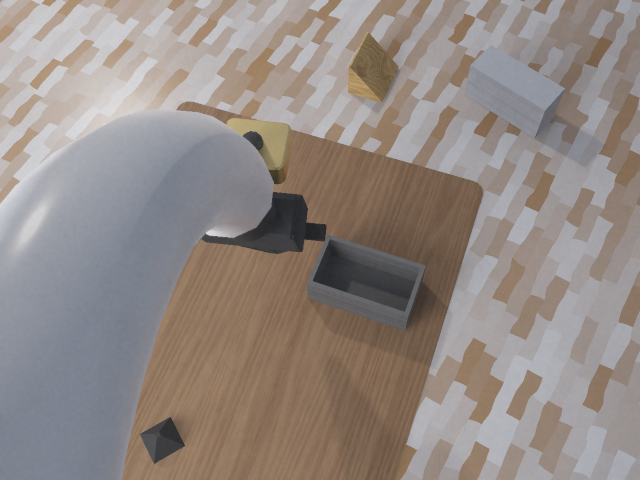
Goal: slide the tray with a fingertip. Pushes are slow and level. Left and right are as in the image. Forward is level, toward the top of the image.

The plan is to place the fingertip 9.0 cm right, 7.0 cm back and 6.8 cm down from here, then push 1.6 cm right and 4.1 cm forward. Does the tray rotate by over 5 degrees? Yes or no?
Yes
